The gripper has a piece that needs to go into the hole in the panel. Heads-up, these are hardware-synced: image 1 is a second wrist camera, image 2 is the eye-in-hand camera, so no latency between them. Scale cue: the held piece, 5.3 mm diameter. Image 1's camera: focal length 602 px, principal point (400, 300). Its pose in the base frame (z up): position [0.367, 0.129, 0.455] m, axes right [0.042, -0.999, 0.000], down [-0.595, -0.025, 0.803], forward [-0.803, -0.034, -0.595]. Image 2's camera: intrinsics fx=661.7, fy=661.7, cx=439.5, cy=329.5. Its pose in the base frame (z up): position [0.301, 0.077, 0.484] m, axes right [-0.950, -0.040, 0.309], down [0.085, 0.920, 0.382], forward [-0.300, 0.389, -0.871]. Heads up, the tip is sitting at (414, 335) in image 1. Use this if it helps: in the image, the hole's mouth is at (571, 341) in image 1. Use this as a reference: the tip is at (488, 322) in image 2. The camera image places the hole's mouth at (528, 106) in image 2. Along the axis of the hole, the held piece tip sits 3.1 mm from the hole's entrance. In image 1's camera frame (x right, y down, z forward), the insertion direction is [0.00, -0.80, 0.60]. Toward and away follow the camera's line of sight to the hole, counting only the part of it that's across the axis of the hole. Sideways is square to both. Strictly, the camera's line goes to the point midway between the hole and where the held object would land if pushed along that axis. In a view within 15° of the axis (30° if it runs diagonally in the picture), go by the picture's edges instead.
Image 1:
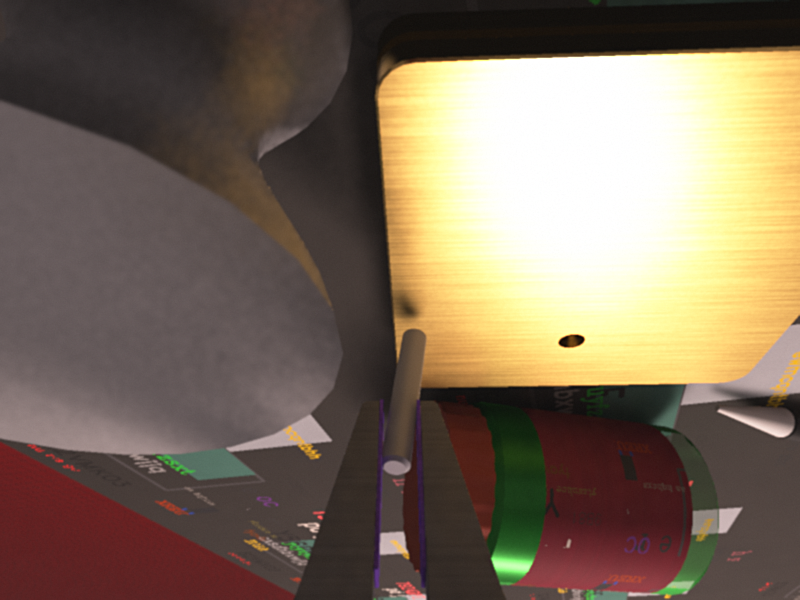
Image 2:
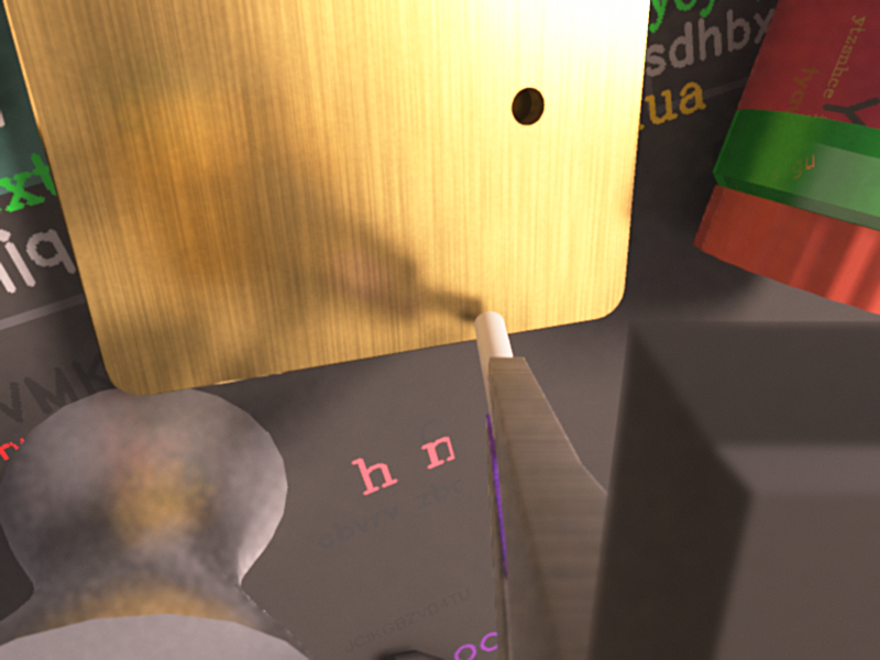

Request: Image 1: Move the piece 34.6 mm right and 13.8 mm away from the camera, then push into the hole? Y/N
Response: No. Tilt the piece's tail end 4° right and 16° away from the camera, pivoting on its tip. Then make that move, and push it straight in.
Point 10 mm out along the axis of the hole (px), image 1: (579, 379)
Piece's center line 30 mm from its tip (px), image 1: (398, 445)
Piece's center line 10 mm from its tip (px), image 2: (495, 352)
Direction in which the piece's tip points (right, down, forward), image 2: [-0.04, -0.51, 0.86]
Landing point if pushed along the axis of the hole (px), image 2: (482, 316)
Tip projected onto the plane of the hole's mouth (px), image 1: (414, 323)
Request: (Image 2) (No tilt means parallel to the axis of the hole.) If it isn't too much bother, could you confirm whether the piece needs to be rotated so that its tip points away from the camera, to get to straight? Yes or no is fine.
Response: No
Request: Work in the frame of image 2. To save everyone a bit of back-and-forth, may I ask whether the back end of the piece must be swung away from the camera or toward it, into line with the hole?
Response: Away
